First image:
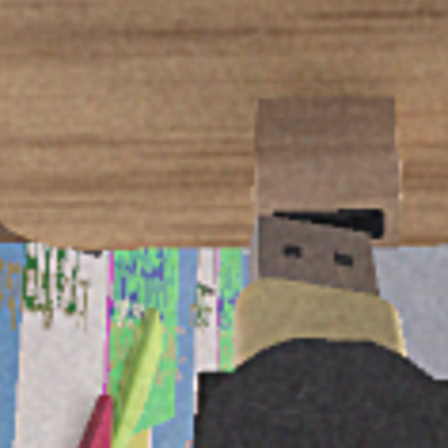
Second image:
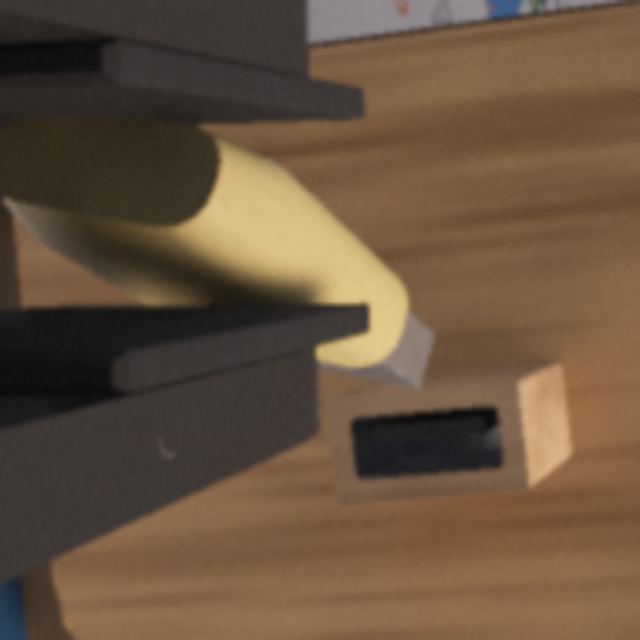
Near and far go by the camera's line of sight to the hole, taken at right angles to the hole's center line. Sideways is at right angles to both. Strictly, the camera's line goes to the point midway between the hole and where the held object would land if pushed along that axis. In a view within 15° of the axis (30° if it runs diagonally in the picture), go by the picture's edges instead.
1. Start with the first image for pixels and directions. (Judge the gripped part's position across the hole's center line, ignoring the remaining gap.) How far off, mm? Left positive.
2.0 mm
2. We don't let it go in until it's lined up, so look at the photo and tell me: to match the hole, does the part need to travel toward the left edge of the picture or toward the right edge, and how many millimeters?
Toward the right edge, 2.0 mm
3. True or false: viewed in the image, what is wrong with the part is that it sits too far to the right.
False
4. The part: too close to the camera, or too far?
Too close
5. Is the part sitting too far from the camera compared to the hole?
No
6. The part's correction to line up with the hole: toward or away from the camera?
Away
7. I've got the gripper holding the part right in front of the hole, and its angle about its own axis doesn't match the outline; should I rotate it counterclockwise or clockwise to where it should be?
Rotate it 15.5° counterclockwise.
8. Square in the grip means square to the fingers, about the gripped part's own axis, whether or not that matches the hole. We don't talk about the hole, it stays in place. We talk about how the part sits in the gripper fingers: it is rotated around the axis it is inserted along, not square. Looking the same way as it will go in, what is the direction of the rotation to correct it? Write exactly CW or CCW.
CCW
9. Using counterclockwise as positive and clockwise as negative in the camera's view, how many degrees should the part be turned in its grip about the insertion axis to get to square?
+10.9°
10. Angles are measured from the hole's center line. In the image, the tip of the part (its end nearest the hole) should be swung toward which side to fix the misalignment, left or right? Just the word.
right
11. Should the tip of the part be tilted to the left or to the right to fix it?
The tip should be tilted to the right.
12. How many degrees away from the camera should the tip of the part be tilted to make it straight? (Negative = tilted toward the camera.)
-19.2°
